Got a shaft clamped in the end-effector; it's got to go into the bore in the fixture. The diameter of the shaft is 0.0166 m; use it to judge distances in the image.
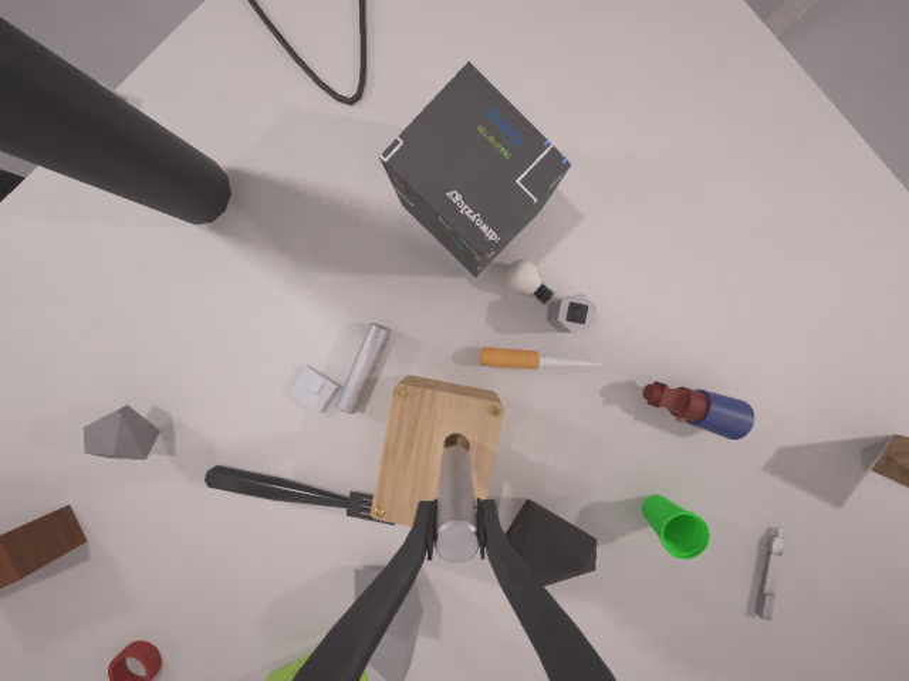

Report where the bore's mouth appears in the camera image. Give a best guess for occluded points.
(456, 446)
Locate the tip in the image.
(455, 458)
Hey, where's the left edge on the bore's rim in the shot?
(443, 445)
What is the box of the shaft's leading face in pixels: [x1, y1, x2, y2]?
[442, 446, 468, 471]
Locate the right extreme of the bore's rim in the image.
(469, 446)
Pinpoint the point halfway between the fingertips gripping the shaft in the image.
(457, 506)
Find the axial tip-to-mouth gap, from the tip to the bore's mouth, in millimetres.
24.9 mm
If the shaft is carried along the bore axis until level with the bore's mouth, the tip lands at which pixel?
(456, 443)
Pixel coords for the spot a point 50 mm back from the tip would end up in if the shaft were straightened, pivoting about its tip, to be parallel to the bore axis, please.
(453, 507)
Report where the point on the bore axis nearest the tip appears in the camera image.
(455, 462)
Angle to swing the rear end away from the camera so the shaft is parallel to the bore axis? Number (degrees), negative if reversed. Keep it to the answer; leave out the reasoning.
-3
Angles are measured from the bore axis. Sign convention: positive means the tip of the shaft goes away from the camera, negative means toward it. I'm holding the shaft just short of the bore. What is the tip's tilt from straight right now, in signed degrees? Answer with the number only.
-3
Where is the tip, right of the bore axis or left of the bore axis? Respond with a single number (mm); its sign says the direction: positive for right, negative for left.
-0.2
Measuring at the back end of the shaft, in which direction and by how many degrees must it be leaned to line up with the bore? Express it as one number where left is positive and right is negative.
+2°
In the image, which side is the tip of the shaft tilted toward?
Left
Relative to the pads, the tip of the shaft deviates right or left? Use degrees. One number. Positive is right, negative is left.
-1
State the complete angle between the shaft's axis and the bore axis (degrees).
3 deg
